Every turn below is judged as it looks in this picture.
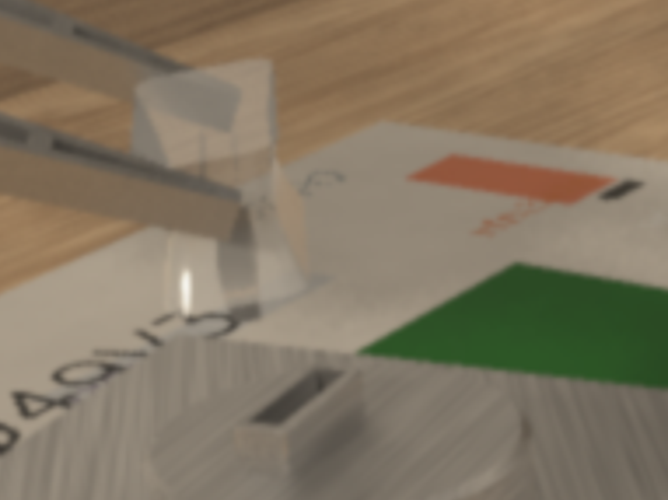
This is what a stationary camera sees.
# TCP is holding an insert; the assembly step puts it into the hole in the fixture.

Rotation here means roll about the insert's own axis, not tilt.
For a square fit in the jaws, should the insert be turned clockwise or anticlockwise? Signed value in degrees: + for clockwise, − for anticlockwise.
0
